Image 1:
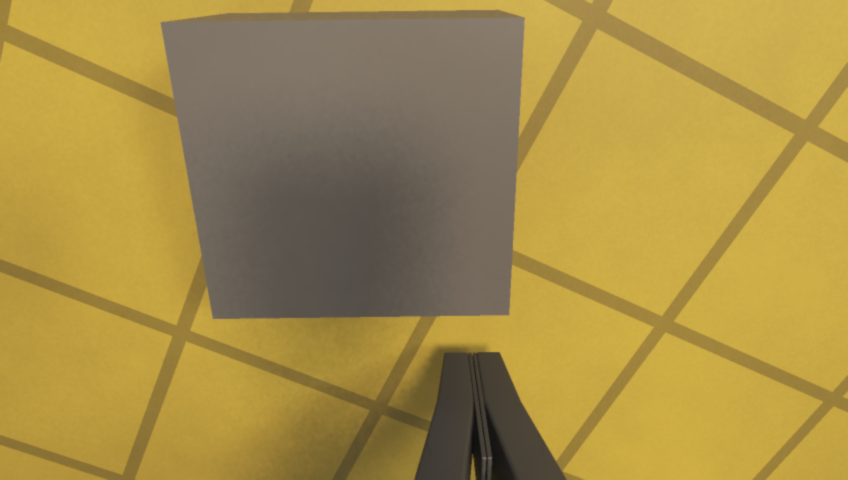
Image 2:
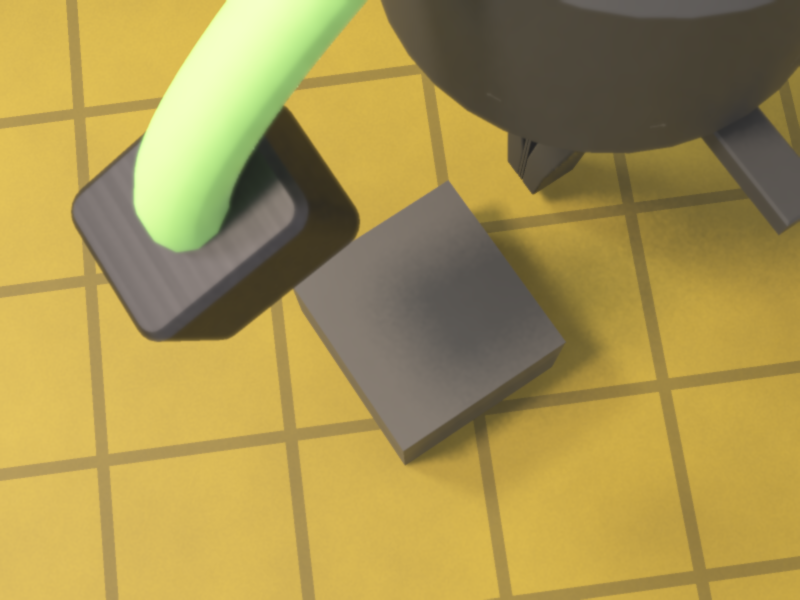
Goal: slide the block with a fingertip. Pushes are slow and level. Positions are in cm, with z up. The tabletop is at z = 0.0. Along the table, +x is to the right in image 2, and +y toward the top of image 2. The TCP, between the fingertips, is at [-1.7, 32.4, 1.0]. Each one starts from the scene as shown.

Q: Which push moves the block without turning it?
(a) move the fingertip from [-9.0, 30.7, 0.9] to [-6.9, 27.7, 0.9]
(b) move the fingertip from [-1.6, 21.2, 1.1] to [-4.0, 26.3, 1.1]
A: (b)

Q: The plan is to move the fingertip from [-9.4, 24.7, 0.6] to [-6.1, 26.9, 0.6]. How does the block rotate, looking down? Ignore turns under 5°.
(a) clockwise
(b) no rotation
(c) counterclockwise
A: b

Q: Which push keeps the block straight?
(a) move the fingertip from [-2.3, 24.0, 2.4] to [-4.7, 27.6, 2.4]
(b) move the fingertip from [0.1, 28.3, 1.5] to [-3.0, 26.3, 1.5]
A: (a)

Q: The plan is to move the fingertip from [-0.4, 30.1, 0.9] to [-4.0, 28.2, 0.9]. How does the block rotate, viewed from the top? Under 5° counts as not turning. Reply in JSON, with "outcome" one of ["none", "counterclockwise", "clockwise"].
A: {"outcome": "none"}

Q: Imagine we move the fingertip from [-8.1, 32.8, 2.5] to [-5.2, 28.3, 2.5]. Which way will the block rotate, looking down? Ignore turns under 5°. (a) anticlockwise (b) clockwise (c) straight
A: c

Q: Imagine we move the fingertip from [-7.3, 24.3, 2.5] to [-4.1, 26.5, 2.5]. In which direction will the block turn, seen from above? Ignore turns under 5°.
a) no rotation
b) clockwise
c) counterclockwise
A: c

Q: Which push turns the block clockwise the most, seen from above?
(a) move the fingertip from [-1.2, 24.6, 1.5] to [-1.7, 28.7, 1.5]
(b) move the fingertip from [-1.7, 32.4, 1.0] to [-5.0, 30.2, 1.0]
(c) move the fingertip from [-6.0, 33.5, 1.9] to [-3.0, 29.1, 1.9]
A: (c)

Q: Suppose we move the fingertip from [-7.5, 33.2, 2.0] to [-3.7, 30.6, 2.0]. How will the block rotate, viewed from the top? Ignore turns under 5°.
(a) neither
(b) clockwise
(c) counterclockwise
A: b

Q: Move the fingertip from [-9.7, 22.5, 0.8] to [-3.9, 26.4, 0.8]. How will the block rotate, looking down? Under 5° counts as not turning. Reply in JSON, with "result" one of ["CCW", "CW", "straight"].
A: {"result": "CCW"}

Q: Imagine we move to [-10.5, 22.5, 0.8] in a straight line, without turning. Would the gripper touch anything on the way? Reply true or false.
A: true
